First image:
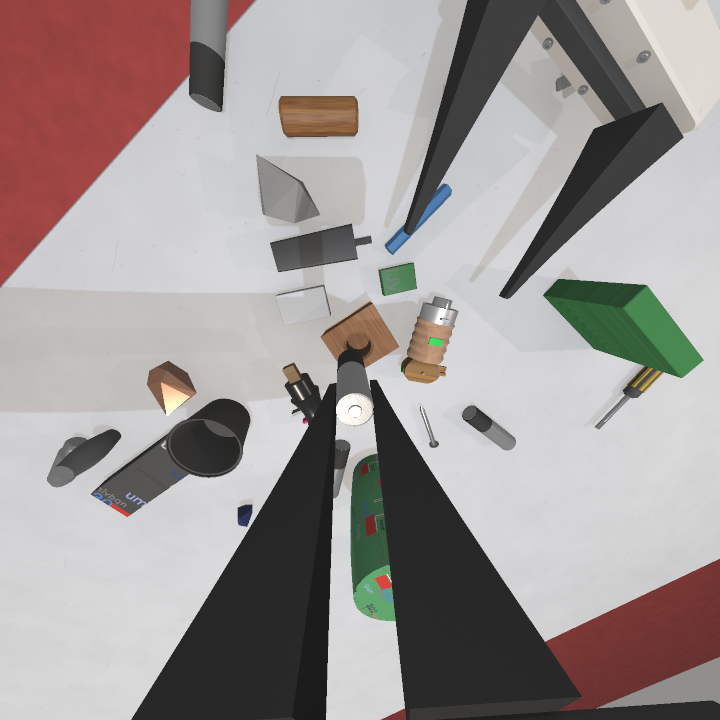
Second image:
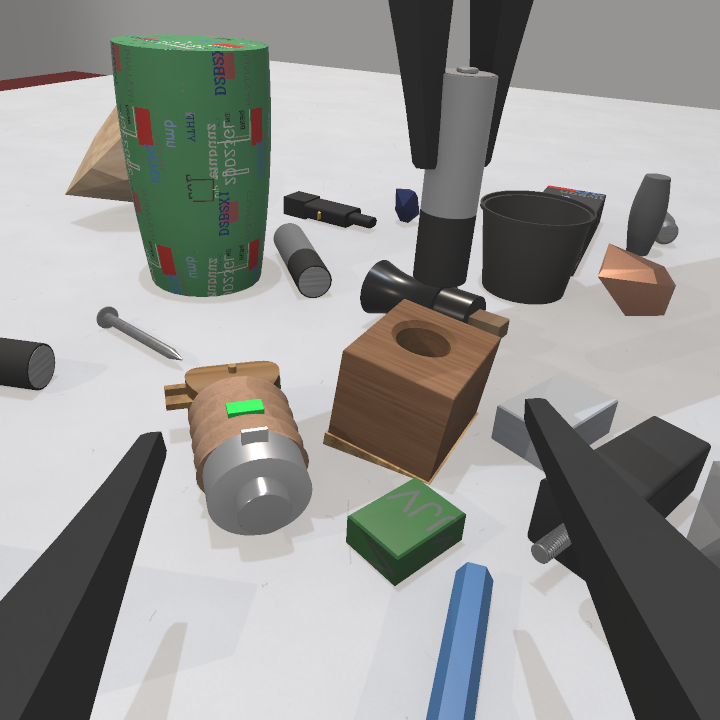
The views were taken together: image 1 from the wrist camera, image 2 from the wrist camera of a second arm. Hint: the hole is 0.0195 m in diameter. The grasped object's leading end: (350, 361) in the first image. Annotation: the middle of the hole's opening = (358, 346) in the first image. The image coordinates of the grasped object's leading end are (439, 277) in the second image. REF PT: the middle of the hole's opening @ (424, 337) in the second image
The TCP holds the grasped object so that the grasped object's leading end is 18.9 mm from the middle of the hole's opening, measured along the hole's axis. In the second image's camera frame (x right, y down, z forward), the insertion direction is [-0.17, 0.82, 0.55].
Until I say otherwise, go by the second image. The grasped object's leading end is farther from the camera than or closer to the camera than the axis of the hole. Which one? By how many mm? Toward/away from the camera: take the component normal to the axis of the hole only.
10 mm farther
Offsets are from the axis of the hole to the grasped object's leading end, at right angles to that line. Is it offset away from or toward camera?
Away
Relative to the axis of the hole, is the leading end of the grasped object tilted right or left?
Right
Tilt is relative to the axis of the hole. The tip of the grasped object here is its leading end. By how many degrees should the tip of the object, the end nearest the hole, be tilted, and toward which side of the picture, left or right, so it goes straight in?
6° to the left
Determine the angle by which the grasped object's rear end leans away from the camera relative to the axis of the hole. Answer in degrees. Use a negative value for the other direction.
+3
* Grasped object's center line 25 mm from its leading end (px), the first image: (351, 375)
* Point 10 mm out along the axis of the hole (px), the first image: (358, 348)
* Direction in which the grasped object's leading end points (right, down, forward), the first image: [-0.07, -0.35, 0.93]
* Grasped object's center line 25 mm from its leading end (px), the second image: (449, 206)
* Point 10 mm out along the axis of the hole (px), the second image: (431, 313)
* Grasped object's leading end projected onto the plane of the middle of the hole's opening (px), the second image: (427, 324)
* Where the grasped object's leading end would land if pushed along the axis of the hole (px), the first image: (351, 355)
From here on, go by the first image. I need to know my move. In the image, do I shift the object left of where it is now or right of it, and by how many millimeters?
Right of it, 6 mm
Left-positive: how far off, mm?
6 mm
